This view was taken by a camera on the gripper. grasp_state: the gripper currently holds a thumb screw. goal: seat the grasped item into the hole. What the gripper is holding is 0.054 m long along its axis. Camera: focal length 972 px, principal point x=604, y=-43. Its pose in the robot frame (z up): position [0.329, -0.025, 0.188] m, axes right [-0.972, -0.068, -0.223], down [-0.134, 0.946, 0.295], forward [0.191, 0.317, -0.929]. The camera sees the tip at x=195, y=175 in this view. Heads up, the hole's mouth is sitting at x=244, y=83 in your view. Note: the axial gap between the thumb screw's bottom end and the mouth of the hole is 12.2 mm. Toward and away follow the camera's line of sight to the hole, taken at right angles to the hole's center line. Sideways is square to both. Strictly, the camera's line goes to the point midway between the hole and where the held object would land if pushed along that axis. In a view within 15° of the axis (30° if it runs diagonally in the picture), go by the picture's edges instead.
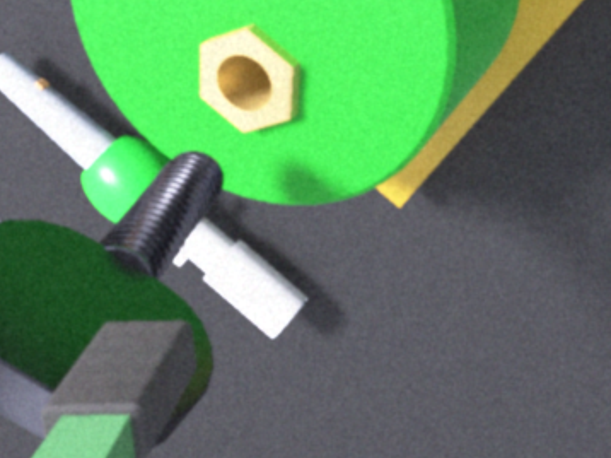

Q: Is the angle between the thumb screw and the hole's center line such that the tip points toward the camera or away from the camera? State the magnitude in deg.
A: Away, 14°
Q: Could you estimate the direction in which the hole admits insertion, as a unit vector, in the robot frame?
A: [0.00, 0.00, -1.00]
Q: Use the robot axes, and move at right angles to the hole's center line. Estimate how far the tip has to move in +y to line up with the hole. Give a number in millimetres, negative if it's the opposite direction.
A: -11.8
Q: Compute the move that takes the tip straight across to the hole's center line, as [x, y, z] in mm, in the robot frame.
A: [-1.9, -11.8, 0.0]
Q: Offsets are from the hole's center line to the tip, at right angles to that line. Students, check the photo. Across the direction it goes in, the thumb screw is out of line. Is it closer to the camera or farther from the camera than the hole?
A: Farther
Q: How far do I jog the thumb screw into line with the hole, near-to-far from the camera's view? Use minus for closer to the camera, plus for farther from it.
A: -9.4 mm
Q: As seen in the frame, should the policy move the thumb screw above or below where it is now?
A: Above
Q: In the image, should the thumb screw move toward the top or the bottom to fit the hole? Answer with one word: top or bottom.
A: top
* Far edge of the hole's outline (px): x=225, y=98
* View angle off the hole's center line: 41°
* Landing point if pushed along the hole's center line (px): x=237, y=141
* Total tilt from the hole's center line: 16°
